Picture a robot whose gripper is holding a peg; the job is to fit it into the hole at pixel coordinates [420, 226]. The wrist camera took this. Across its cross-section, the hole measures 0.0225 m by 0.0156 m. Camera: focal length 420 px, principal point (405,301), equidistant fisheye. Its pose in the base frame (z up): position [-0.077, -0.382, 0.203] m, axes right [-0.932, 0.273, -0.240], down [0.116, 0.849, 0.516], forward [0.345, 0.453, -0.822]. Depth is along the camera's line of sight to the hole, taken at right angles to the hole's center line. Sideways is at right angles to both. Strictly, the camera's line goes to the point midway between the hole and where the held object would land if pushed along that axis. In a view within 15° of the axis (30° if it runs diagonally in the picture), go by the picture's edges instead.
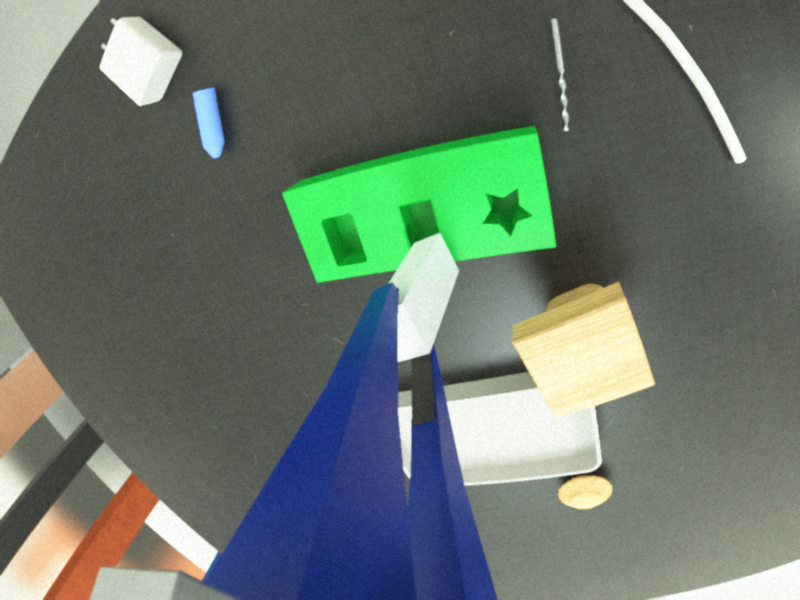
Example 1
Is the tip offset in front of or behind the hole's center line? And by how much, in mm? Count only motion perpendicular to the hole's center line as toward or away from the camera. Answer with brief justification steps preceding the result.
Tip at (436,256), hole at (420,226)
Gap along the axis ≈ 3.2 mm
Pushed straight in, it lands at (437,253)
Its miss has a component of 17.1 px away from the viewer
Scale that way ≈ 1.9 px/mm
Offset = 17.1 / 1.9 = 9.0 mm
Answer: Behind, 9.0 mm

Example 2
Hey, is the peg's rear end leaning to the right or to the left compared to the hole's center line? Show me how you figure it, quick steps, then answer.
Tip at (436,256)
50 mm back along its center line: (410,311)
If it were straight, that would be at (412,314)
The difference has a component of 3.7 px to the left
At about 2.7 px/mm, that's 3.7 / 2.7 = 1.4 mm
Its rear end leans asin(1.4 / 50) = 2° that way, so its tip points to the right
Answer: Left

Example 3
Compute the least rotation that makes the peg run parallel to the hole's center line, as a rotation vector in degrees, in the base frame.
[-1, -1, 0]

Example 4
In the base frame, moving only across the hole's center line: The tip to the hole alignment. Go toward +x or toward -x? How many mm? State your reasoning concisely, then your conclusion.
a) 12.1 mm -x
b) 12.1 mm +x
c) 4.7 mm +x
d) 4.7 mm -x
Move to the right ≈ -13.2 mm, along [-0.78, 0.62, 0.00]
Move away from the viewer ≈ -9.0 mm, along [0.62, 0.78, 0.00]
x: -13.2 × -0.78 + -9.0 × 0.62 = 4.7 mm
Answer: c

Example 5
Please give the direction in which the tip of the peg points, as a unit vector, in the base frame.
[-0.02, 0.02, -1.00]

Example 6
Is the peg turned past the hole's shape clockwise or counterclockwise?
counterclockwise

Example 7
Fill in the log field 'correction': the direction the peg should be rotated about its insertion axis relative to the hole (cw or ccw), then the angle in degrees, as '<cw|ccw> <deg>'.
cw 12

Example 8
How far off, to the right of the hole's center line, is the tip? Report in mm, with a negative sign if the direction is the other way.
13.2

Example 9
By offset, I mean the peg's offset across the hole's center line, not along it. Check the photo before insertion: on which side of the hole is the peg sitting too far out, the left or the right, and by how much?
The right, 13.2 mm
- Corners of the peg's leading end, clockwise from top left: (414,243), (439,232), (458,270), (433,279)
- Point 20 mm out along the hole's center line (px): (410,243)
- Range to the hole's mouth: 19.7 cm
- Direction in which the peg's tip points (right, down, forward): [0.26, -0.50, 0.83]
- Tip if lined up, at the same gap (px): (418,228)
